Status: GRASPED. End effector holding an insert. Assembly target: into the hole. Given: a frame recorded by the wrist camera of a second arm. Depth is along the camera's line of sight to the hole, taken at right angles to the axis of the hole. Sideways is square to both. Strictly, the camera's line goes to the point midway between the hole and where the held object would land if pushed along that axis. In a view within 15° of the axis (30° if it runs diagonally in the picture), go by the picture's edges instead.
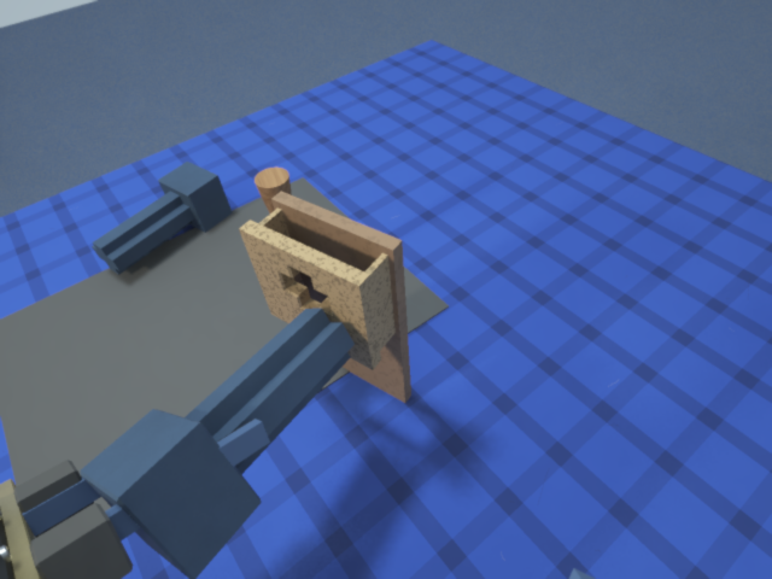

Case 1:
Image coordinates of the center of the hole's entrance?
[304, 293]
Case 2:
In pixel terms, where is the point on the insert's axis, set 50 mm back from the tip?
[255, 404]
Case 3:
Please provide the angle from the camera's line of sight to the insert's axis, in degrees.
61°
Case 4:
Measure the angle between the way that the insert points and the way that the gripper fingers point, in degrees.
14°
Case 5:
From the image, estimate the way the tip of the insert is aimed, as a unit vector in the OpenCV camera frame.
[0.56, -0.56, 0.61]
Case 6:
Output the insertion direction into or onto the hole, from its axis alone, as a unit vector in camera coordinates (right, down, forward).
[0.56, -0.64, 0.52]
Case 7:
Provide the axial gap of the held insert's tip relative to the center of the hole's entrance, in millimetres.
5.2 mm
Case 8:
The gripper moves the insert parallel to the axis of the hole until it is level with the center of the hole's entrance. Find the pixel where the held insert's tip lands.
[334, 326]
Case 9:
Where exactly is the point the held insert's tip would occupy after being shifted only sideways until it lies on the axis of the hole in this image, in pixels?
[298, 300]
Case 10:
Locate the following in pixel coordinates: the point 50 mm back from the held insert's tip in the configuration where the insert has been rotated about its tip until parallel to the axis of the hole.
[257, 411]
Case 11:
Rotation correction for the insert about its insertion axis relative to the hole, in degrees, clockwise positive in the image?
+31
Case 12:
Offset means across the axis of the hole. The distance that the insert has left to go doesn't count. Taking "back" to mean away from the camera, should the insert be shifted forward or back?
forward
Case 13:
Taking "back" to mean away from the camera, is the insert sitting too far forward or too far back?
too far back
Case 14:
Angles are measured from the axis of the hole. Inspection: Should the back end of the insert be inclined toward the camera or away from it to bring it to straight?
The back end should be inclined 6° away from the camera.
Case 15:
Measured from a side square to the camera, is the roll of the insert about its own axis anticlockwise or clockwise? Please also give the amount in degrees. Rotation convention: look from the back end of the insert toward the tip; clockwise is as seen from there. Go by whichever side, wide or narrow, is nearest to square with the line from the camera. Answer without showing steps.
Clockwise, 27°
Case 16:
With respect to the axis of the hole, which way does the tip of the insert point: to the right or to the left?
Right
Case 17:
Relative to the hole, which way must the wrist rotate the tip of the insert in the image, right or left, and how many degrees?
Left, 3 degrees
